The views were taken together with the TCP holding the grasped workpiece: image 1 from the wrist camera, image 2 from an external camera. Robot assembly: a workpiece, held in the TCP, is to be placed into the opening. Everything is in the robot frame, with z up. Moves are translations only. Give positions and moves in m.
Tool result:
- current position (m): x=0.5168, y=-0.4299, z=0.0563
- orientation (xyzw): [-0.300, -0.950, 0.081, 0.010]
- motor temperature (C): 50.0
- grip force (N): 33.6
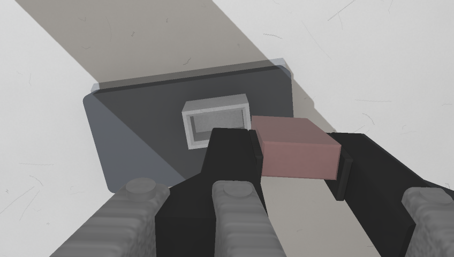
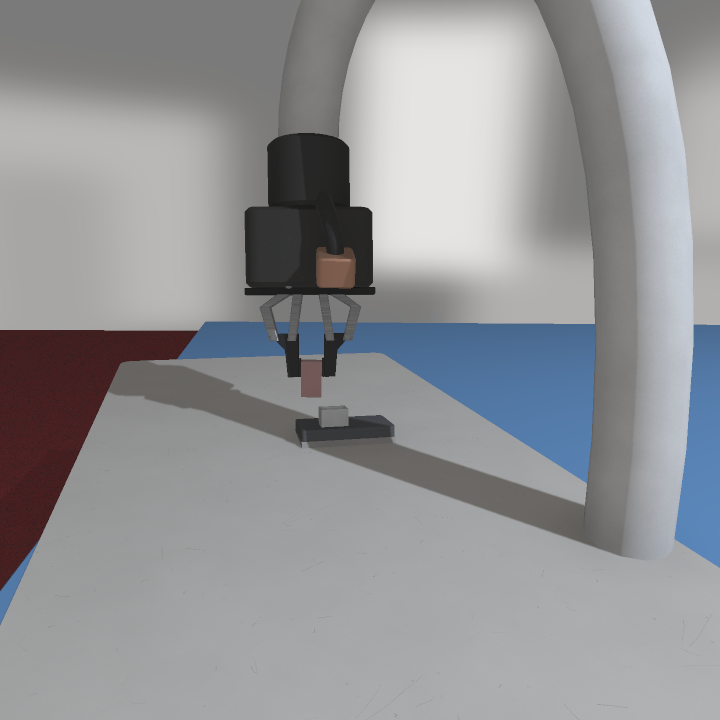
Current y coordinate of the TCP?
-0.4299 m
